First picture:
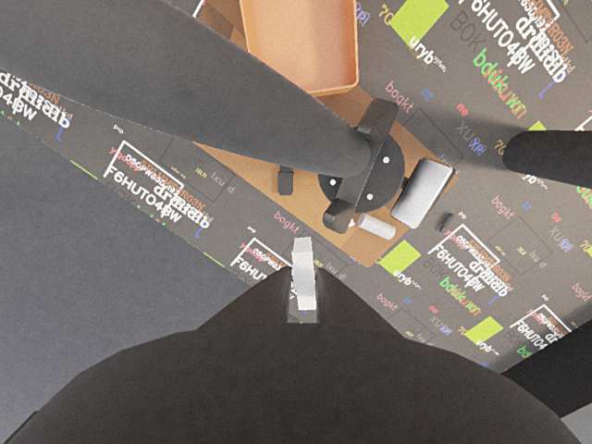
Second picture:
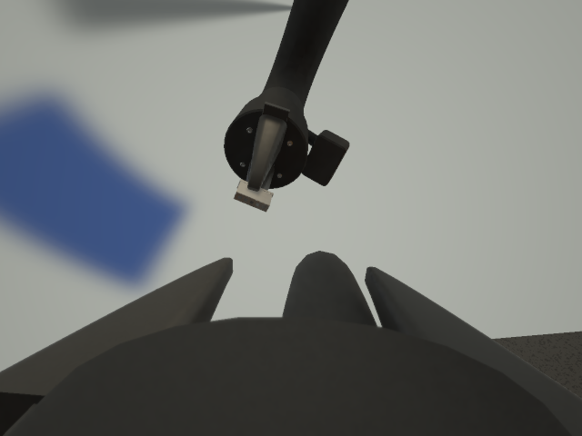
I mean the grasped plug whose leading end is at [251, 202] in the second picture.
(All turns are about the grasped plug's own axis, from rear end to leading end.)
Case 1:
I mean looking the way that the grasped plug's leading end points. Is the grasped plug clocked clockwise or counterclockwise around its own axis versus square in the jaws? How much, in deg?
Counterclockwise, 9°

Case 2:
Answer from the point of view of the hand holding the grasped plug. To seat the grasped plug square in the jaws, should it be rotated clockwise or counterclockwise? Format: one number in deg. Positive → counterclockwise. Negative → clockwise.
-9

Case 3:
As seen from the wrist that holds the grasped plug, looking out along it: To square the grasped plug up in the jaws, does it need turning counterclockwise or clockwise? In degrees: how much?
Clockwise, 9°
